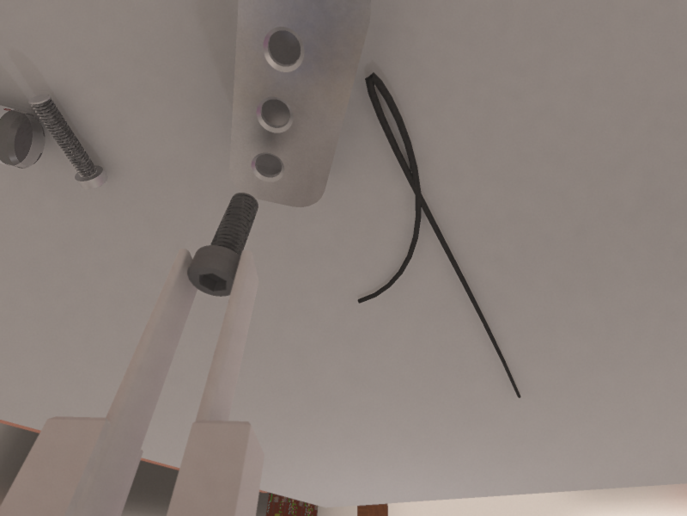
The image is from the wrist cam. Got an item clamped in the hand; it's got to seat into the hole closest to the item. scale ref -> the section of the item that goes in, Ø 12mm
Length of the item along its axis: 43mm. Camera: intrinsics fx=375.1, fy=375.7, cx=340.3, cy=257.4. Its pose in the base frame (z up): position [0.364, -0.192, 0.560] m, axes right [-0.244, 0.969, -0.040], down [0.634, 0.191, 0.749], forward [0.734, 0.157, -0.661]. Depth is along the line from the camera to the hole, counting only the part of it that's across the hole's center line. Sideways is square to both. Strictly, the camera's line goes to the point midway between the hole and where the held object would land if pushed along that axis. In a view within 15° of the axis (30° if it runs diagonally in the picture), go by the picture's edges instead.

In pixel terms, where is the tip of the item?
(245, 202)

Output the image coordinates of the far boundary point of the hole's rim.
(264, 178)

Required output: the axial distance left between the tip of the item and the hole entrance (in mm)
27.9

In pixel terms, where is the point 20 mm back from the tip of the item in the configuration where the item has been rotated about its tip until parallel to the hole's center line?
(234, 233)

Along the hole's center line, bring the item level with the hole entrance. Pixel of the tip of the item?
(257, 168)

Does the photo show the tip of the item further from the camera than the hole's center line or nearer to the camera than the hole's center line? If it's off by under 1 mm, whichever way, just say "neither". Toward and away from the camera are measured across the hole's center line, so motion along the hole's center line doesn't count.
Further

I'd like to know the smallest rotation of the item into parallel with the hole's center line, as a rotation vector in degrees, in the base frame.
[-3, -5, 0]

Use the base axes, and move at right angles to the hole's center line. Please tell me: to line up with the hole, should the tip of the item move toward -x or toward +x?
-x

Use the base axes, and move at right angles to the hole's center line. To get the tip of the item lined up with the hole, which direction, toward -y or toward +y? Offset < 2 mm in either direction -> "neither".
+y

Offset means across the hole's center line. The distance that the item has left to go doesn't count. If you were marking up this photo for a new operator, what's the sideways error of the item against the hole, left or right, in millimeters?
Left, 4.6 mm

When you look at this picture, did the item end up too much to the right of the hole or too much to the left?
left

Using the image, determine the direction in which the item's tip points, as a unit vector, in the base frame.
[0.00, 0.05, -1.00]

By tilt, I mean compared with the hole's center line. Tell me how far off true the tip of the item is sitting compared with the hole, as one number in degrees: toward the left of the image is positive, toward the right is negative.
-2°

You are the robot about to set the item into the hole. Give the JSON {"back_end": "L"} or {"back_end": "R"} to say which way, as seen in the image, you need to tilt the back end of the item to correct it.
{"back_end": "R"}

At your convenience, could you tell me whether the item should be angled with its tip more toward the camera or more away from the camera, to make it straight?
Away

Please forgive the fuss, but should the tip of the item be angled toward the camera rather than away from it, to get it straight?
No
